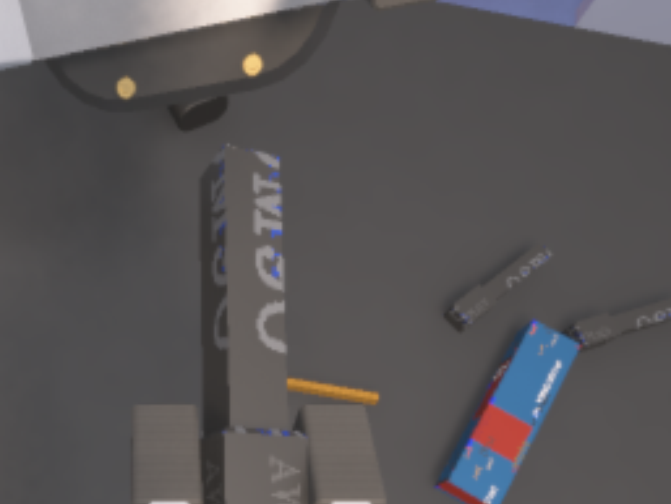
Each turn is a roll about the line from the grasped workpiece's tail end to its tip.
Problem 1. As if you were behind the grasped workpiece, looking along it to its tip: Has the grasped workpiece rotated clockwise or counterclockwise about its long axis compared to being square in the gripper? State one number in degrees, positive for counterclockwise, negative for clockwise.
-18

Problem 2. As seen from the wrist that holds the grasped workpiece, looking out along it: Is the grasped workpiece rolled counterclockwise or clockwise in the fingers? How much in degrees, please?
18 deg clockwise
